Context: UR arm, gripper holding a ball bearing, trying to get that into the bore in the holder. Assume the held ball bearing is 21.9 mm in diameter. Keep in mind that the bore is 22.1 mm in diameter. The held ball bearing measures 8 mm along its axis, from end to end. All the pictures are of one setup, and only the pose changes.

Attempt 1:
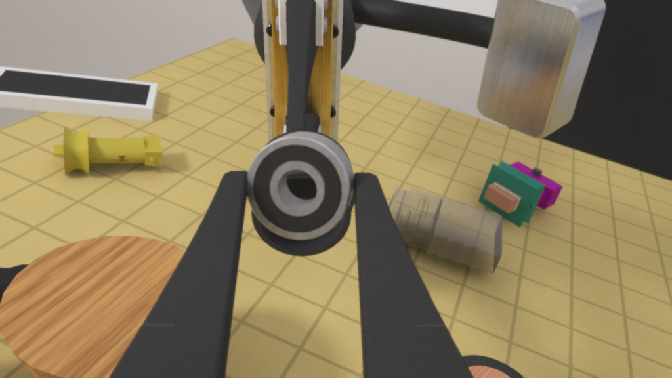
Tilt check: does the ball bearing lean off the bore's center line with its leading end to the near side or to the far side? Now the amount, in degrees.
far side, 14.9°

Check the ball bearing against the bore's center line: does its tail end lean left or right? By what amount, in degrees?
left, 11.3°

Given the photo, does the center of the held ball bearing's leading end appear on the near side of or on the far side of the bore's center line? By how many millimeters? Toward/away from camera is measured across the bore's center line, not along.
near side, 18 mm

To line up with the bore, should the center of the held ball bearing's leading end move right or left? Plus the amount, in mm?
0 mm

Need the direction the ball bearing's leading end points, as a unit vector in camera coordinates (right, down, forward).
[0.15, -0.22, 0.96]

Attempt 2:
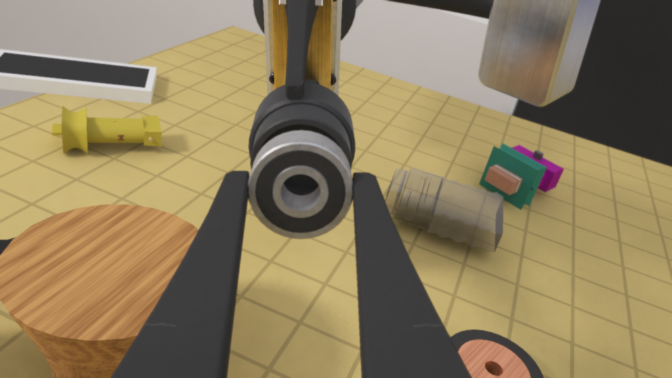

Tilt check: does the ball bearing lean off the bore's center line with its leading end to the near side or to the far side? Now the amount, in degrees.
far side, 5.7°

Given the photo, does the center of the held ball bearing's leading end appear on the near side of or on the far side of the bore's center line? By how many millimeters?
near side, 6 mm

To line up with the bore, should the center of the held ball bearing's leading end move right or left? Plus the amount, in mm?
0 mm

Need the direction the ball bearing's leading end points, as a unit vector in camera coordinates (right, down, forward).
[-0.03, -0.39, 0.92]

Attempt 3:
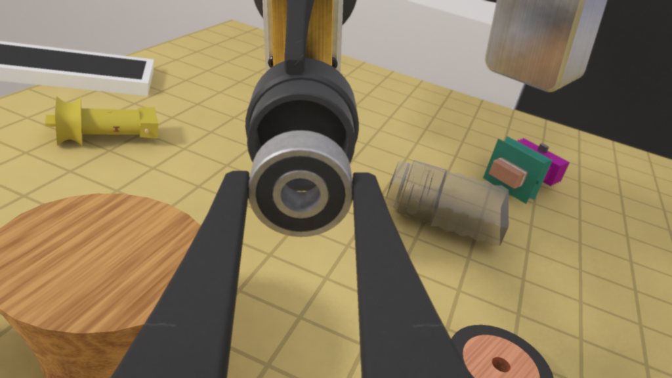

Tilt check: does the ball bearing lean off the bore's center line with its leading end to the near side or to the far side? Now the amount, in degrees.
near side, 3.0°

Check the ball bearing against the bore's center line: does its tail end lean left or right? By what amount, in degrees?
right, 0.4°

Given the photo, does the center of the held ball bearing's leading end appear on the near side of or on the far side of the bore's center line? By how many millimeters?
far side, 2 mm

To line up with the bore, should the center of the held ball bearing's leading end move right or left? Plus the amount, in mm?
left, 1 mm

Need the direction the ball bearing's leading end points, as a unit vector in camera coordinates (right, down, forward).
[-0.03, -0.53, 0.85]

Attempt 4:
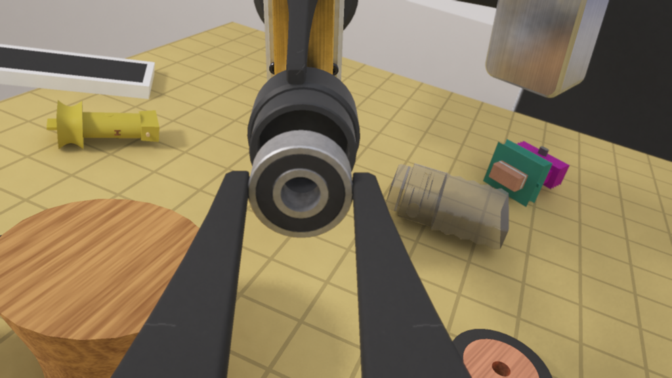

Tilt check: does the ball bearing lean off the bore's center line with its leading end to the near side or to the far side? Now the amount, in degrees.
0.0°

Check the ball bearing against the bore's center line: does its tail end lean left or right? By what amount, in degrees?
0.0°

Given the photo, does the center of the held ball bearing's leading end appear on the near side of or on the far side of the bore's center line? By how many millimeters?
0 mm

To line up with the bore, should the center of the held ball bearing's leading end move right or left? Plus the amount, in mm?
0 mm

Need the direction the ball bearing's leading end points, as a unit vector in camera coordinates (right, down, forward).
[-0.03, -0.48, 0.88]

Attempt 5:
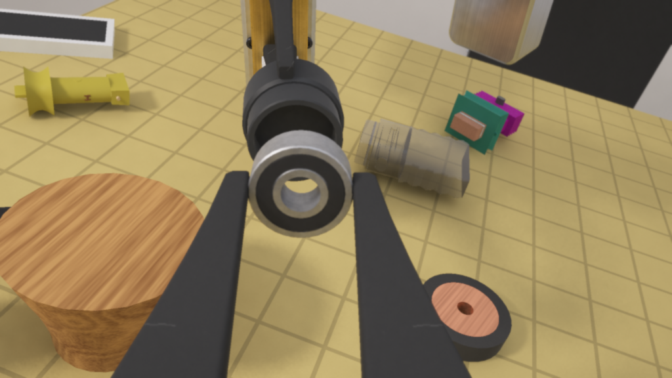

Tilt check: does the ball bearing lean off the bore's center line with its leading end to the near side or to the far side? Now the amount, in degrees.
far side, 6.6°

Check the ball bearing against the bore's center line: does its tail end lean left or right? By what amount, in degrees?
left, 4.3°

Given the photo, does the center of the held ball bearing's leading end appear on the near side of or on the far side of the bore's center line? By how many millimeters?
near side, 7 mm

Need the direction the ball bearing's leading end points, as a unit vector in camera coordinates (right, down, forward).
[-0.03, -0.48, 0.88]

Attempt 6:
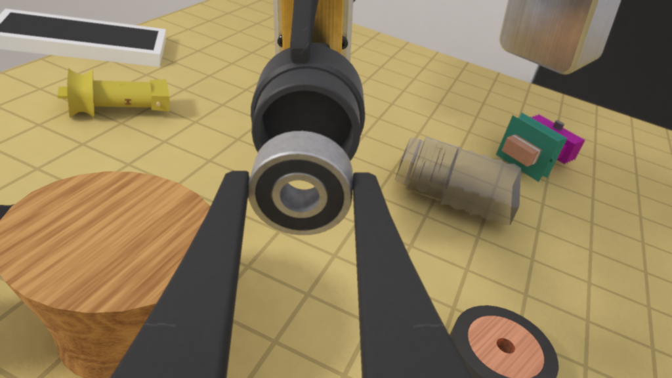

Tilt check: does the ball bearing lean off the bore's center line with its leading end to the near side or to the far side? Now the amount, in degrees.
near side, 4.6°

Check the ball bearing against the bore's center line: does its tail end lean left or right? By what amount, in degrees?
left, 1.7°

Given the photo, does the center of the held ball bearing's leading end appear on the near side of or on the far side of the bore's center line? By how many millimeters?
far side, 3 mm

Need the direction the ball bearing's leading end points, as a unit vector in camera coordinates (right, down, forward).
[0.04, -0.59, 0.80]
